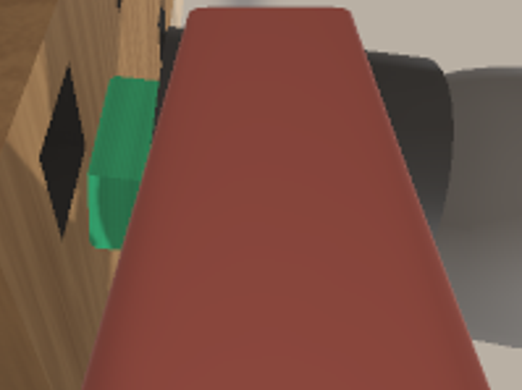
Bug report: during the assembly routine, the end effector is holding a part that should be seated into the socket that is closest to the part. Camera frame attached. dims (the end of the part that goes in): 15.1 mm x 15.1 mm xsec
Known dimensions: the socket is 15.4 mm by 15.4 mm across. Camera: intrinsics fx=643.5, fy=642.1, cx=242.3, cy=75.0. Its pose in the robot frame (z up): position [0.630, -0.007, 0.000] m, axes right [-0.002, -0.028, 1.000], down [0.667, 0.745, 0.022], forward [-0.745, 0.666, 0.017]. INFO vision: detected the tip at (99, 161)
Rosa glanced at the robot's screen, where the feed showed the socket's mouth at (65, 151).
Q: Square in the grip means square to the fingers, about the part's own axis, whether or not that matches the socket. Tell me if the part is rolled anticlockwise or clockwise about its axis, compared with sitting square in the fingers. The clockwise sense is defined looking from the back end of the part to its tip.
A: clockwise

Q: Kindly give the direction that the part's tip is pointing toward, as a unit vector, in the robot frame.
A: [-0.01, -0.12, -0.99]

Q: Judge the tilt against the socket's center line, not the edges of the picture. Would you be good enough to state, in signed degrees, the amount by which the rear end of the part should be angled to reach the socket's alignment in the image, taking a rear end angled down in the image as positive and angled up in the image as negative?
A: -5°

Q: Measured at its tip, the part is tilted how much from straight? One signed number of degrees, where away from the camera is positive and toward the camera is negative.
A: -5°

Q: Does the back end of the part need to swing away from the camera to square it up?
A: No

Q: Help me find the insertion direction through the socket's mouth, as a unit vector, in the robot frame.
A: [0.00, 0.00, -1.00]

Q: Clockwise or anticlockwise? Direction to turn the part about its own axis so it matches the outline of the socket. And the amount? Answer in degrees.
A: clockwise, 3 degrees

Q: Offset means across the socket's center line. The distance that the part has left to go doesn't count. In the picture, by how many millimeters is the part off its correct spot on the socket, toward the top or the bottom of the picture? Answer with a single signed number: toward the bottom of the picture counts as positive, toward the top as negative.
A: +1.1 mm

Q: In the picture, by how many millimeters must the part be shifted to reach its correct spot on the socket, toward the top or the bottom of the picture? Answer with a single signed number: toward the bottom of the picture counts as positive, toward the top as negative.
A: -1.1 mm

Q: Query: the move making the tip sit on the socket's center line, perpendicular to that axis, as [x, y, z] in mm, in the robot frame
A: [-0.1, -1.6, 0.0]

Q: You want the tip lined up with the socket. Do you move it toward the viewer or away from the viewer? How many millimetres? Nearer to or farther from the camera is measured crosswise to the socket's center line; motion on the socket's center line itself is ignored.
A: toward, 1.1 mm

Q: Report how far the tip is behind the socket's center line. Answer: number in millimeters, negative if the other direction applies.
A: 1.1

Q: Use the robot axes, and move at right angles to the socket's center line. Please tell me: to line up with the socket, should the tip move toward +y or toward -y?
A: -y
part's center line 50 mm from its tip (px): (489, 201)
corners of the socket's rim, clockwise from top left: (68, 61), (85, 146), (62, 242), (38, 157)
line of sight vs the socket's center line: 76 degrees
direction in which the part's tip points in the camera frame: [-0.99, -0.12, -0.09]
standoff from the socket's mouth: 3.9 mm
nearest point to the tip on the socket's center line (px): (98, 151)
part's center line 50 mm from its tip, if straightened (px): (504, 169)
